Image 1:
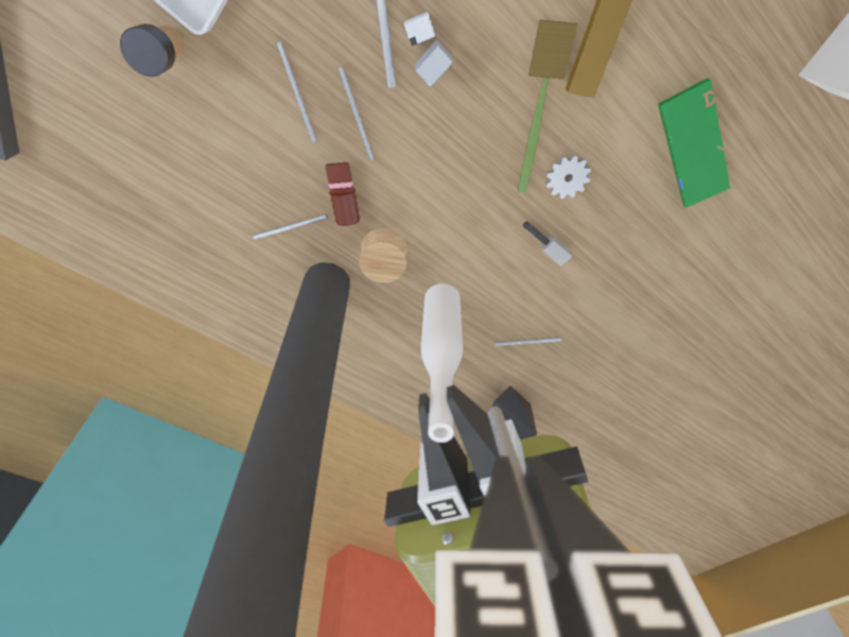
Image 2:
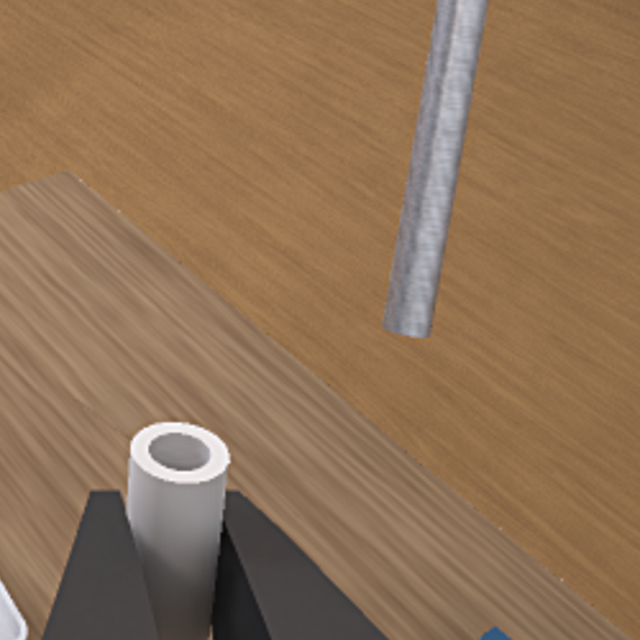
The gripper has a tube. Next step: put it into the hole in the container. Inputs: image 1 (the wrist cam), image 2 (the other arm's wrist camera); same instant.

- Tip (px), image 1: (495, 413)
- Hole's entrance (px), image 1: (440, 432)
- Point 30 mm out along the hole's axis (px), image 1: (440, 499)
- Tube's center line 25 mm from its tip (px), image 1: (504, 444)
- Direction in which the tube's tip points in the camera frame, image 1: [0.03, -0.17, 0.98]
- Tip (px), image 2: (405, 331)
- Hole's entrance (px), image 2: (179, 451)
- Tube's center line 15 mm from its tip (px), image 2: (431, 182)
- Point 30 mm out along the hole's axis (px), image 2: (205, 160)
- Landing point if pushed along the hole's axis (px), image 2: (394, 395)
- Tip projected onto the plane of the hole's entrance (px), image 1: (493, 398)

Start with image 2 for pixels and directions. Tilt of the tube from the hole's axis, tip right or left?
Left

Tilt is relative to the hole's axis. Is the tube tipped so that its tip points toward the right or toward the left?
Its tip points toward the left.

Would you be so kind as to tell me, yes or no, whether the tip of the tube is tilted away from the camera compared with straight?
No

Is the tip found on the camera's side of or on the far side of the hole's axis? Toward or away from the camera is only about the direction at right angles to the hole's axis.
Far side

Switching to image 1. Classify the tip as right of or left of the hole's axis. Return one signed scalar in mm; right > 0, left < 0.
20
